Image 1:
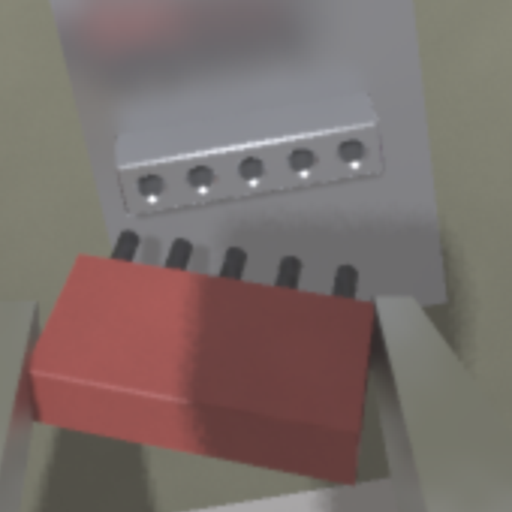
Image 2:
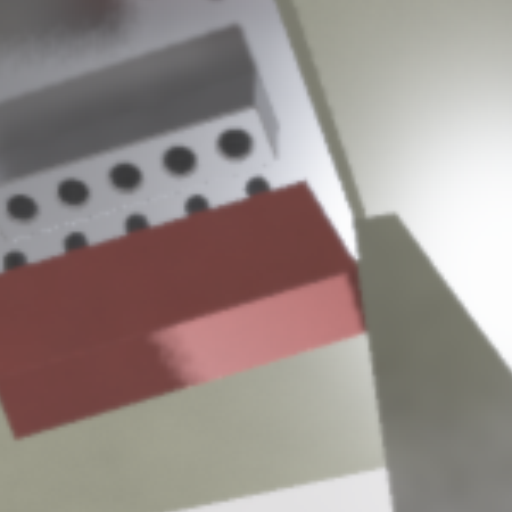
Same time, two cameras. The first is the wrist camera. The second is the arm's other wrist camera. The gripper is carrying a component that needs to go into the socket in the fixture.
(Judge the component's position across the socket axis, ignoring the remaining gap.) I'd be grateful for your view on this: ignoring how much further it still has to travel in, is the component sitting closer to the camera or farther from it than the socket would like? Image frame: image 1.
farther

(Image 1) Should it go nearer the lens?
Yes

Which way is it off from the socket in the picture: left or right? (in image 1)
Left

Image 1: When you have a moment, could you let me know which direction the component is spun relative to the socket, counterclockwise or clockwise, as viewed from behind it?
Clockwise

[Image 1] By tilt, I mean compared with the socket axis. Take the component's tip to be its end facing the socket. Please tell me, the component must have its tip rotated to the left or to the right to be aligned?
To the left.

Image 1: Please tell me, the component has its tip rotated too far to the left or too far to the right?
Too far to the right.

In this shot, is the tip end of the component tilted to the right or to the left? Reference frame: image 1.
It's tilted to the right.
